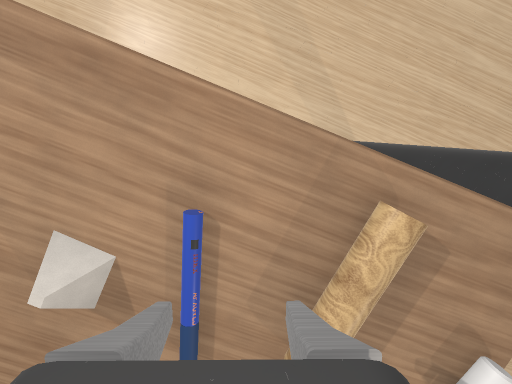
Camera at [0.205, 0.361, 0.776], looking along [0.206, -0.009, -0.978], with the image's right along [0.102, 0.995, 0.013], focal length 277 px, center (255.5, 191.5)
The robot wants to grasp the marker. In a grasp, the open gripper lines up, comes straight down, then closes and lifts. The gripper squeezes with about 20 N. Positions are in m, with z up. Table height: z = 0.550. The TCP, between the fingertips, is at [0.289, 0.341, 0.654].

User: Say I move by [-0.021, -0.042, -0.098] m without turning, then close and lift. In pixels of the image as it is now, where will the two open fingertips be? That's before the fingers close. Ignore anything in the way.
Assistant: [151, 219] and [219, 219]

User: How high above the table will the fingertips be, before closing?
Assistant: 0.006 m

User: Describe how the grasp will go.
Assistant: It's held firmly, and lifts cleanly.

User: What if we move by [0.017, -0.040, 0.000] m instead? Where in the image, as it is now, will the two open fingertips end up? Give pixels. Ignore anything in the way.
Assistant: [98, 348] and [209, 347]

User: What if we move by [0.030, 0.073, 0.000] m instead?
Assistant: [322, 349] and [430, 348]

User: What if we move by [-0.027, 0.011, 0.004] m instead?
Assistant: [183, 263] and [305, 262]

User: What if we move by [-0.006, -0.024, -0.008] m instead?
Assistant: [129, 297] and [237, 296]
